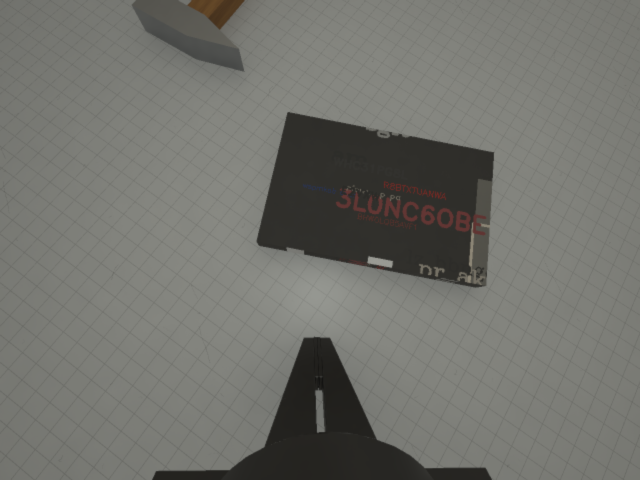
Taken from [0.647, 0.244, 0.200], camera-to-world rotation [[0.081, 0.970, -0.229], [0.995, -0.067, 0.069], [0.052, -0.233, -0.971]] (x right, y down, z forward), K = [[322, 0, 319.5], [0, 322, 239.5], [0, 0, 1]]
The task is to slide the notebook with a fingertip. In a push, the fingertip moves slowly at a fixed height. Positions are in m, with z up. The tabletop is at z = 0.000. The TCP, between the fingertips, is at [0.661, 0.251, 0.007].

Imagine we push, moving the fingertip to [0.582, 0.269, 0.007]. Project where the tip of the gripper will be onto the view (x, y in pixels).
[334, 210]

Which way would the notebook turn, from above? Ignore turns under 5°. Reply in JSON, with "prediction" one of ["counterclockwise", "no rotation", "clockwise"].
{"prediction": "clockwise"}
